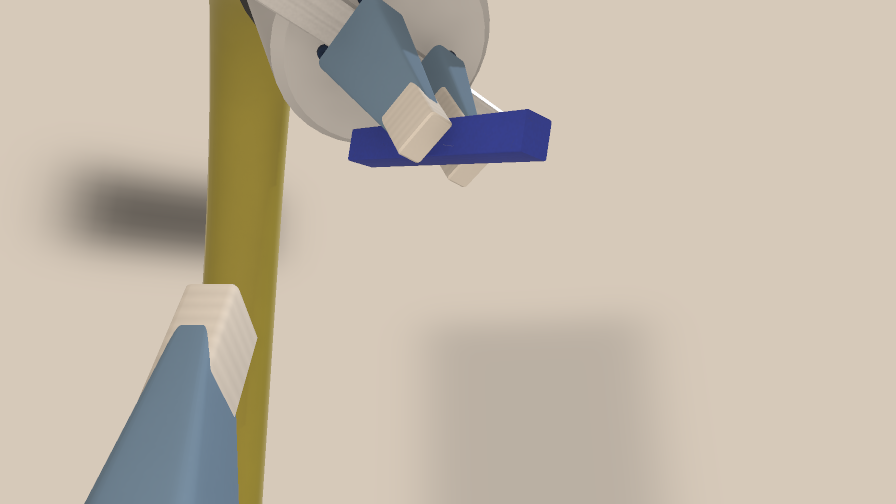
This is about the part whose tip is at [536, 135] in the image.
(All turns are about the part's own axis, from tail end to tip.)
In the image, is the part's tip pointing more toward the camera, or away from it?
toward
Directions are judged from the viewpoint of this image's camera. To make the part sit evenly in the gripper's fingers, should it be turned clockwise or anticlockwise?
clockwise
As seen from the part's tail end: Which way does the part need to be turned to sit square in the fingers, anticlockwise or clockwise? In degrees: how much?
8° anticlockwise
